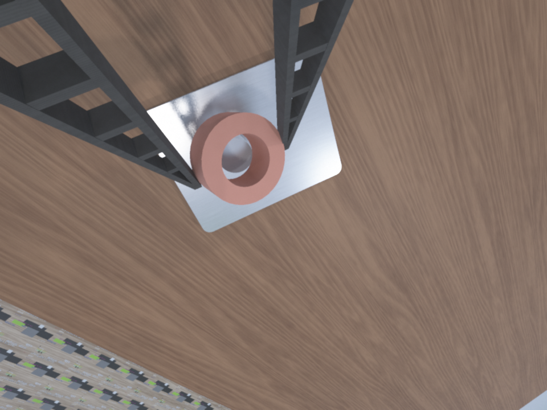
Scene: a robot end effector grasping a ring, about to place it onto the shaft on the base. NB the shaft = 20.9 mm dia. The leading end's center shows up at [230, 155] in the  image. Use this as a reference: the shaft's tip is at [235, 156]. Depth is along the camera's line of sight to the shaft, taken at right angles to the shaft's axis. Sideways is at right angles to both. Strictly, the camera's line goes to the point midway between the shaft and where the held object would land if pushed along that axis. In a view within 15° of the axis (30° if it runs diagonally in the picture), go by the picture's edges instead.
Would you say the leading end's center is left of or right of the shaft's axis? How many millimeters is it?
2.1 mm left

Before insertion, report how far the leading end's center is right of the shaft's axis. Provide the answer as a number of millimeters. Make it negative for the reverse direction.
-2.1

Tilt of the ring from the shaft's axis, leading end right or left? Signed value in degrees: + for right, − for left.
-16

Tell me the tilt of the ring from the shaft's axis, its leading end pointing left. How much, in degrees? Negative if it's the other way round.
16

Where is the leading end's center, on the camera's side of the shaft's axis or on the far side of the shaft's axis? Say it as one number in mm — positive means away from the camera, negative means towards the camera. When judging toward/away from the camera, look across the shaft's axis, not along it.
-5.6

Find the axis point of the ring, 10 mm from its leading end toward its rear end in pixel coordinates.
[238, 158]

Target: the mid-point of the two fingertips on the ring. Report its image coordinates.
[240, 164]

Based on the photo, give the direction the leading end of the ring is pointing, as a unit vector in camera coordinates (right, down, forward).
[-0.53, -0.28, 0.80]

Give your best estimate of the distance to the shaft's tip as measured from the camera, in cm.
16.6 cm

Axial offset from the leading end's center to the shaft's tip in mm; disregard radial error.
13.1 mm
